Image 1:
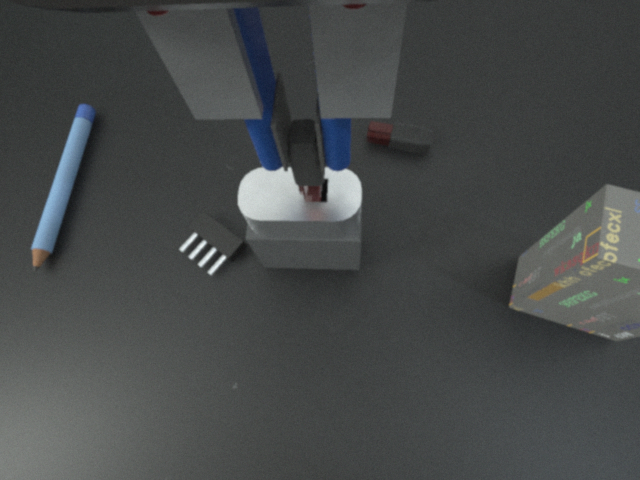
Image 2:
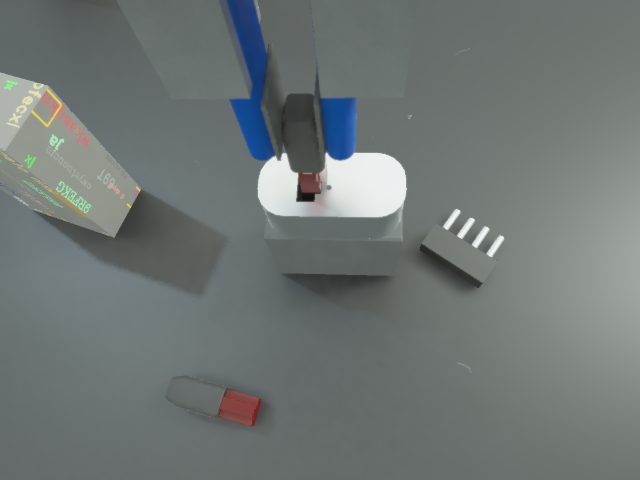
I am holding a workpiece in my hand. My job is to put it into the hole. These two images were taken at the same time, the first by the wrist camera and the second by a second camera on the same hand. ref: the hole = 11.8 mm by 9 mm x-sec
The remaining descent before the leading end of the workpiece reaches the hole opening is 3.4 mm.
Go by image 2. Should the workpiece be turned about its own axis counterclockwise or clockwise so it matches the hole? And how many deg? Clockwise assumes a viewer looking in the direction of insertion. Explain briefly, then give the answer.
Across its bottom, its midline runs from [300, 178] to [324, 178]
Matched to the hole, that would run from [300, 178] to [324, 178]
So it's rolled about 0°
Answer: 0 degrees

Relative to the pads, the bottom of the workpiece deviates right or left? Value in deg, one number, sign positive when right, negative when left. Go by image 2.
0

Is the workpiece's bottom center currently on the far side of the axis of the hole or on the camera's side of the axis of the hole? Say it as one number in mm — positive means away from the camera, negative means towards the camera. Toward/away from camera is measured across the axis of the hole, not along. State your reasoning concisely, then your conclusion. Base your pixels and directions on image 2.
Image 2: bottom at [312, 178], hole at [306, 187]
Image 1: bottom at [313, 190], hole at [320, 190]
Let g be the gap along the axis, d the offset away from image 2's camera, and s the offset to the right in image 2
s ≈ 2.8 mm
In image 2 it looks 2.7 mm out along the axis: 0.48 g + 0.87 d - 0.01 s = 2.7
In image 1 it looks 0.4 mm out along the axis: 0.49 g - 0.87 d - 0.04 s = 0.4
Solving: g = 3.3 mm, d = 1.3 mm
Answer: 1.3
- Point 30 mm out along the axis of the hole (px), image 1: [314, 150]
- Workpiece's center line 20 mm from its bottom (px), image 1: [308, 164]
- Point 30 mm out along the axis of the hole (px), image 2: [296, 140]
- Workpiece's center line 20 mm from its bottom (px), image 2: [306, 147]
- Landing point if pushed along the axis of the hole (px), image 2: [313, 183]
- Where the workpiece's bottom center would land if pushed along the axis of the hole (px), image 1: [314, 193]
